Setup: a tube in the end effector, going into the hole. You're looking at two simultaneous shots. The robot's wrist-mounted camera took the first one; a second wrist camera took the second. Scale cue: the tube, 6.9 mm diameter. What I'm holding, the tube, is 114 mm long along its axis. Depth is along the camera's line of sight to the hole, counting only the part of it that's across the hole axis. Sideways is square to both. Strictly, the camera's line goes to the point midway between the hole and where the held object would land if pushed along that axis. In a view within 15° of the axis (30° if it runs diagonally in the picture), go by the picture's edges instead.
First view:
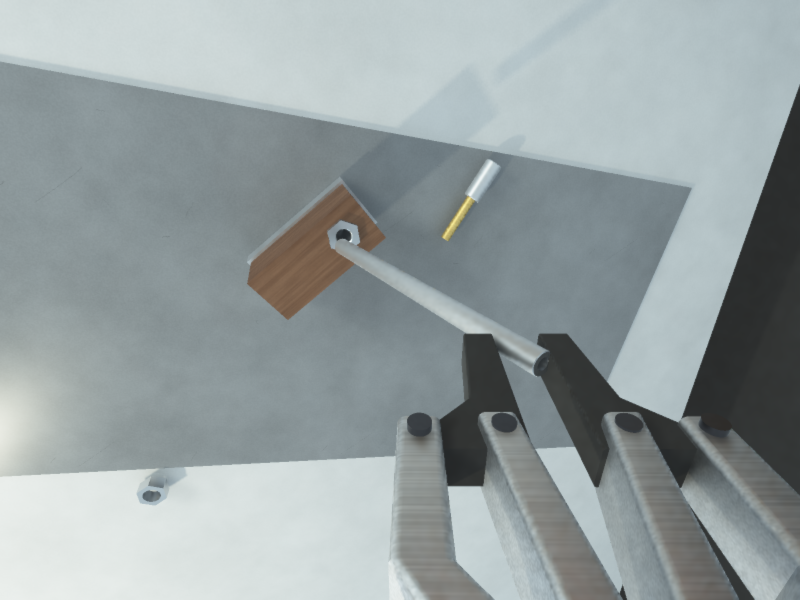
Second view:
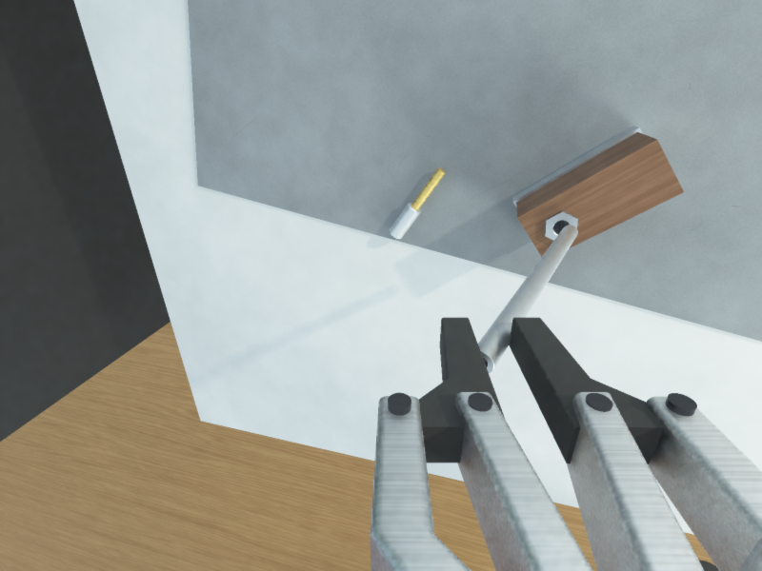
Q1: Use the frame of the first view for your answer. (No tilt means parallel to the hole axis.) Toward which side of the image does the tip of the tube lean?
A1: Left
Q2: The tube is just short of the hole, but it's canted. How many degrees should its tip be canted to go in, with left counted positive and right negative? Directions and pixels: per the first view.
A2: -17°
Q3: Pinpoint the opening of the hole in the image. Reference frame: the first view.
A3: (344, 237)
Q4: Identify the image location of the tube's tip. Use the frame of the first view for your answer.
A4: (341, 246)
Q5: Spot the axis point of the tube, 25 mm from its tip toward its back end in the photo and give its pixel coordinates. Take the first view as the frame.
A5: (368, 261)
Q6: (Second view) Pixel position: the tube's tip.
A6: (569, 232)
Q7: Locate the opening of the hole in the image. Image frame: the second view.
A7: (561, 227)
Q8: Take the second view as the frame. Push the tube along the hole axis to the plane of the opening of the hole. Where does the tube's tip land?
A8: (567, 225)
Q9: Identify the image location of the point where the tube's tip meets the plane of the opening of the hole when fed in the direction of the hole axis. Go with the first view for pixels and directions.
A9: (339, 240)
